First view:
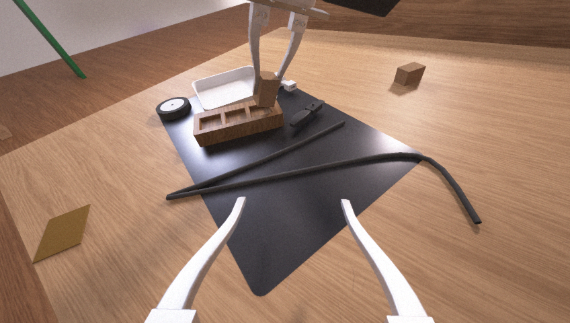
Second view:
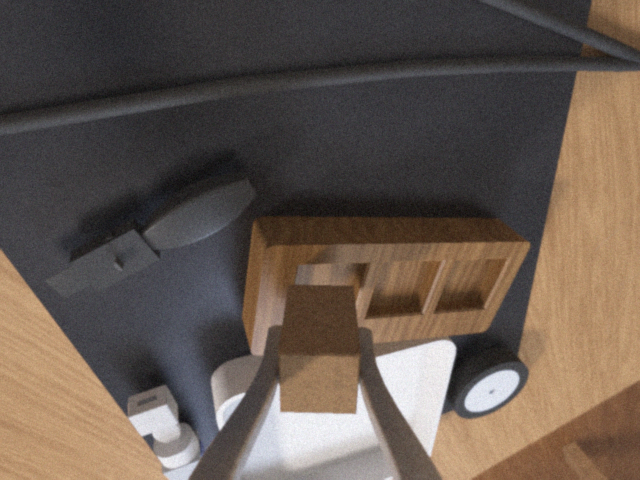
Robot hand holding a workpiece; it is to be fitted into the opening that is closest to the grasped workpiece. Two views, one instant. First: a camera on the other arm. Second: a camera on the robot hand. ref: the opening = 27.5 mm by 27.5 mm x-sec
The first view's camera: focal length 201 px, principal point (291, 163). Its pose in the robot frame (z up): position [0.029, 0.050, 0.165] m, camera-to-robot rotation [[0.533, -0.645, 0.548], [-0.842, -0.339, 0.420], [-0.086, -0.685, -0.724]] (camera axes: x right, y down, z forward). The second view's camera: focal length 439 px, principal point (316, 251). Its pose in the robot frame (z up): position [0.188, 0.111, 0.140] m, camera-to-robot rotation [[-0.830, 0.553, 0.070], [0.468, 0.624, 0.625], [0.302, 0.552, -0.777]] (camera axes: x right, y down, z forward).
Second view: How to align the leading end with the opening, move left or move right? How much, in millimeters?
5.1 mm right
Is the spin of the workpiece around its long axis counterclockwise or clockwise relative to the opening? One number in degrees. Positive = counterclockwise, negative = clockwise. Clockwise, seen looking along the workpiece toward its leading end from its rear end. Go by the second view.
+9
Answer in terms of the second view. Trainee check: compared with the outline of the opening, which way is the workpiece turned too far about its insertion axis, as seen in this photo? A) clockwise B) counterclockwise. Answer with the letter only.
B
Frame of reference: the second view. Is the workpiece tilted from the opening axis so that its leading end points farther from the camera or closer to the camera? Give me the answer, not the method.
Farther
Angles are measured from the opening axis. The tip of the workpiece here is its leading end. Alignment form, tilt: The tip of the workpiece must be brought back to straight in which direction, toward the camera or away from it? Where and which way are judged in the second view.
The tip must be brought back 15° toward the camera.
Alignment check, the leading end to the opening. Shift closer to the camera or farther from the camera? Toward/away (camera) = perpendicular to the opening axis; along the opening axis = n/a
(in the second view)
Farther
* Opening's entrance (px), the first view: (260, 109)
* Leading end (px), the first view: (263, 102)
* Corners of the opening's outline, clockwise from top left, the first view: (248, 106), (267, 102), (272, 112), (251, 117)
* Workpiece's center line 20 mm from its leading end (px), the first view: (265, 88)
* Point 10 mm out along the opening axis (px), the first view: (258, 102)
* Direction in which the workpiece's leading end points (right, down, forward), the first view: [-0.27, 0.68, 0.68]
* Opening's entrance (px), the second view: (327, 294)
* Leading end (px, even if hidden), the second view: (320, 311)
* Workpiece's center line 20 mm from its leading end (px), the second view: (319, 347)
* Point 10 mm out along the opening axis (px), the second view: (336, 311)
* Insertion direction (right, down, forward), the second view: [-0.30, -0.55, 0.78]
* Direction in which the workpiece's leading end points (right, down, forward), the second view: [0.02, -0.45, 0.89]
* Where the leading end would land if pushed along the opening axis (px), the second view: (312, 295)
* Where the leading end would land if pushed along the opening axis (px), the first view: (264, 108)
